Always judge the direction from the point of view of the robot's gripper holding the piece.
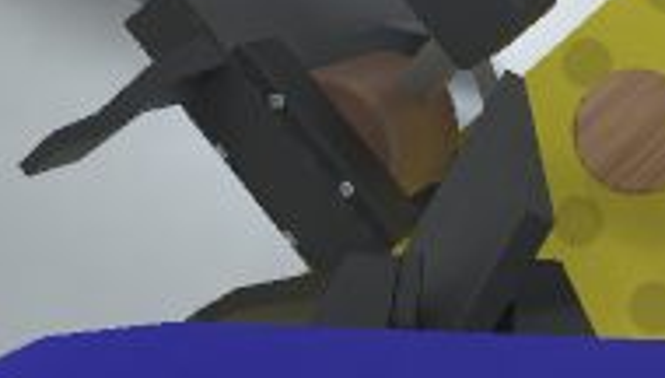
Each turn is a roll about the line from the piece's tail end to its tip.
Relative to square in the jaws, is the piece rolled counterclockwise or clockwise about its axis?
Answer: Clockwise
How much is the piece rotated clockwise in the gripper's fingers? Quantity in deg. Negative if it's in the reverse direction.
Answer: 27
